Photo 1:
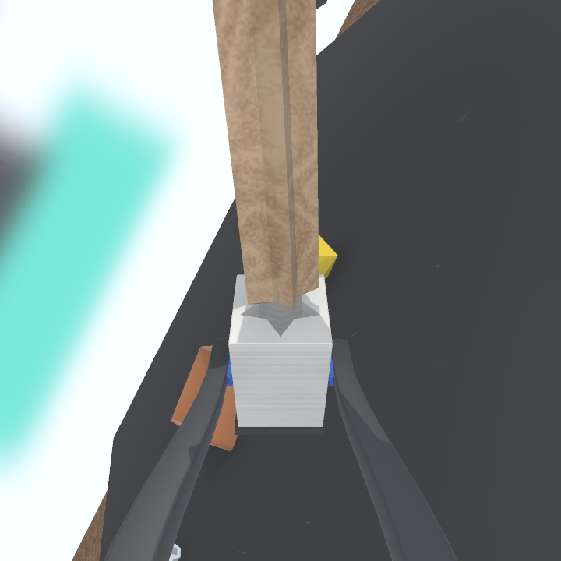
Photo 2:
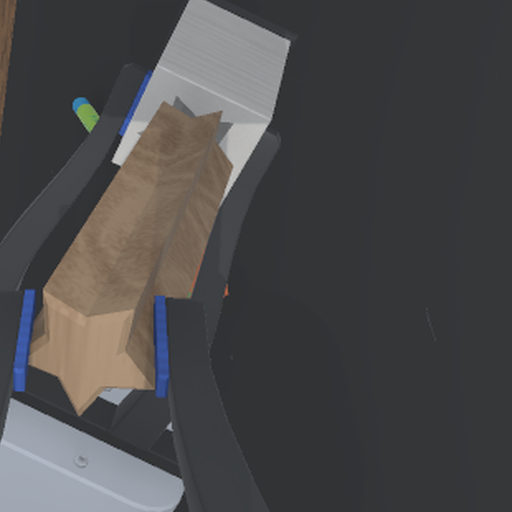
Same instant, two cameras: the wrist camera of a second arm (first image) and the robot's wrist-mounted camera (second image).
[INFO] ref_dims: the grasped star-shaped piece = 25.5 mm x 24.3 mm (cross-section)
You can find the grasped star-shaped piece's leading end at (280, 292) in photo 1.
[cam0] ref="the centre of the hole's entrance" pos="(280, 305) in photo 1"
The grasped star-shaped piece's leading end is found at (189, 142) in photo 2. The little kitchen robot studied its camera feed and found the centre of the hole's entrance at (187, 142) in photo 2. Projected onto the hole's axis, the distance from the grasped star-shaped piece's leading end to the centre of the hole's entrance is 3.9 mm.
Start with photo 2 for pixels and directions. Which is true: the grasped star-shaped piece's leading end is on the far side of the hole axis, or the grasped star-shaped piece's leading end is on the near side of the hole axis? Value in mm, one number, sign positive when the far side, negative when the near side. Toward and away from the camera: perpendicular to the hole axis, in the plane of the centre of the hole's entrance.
-3

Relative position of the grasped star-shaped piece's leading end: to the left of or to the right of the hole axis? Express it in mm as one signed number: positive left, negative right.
0

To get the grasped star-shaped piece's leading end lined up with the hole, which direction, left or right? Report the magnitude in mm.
0 mm

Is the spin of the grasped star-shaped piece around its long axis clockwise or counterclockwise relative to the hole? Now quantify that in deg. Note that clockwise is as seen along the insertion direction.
counterclockwise, 19 deg

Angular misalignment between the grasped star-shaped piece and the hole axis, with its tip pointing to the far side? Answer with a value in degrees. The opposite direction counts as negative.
+9

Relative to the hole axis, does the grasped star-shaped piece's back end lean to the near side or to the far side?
near side
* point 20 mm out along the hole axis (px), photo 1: (280, 260)
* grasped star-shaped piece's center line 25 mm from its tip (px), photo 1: (276, 226)
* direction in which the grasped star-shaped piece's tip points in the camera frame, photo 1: [0.06, 0.85, 0.52]
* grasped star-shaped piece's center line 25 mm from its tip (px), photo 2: (170, 178)
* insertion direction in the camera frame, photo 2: [0.26, -0.54, 0.80]
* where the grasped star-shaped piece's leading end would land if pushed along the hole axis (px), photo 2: (191, 134)
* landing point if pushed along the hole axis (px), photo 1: (280, 300)
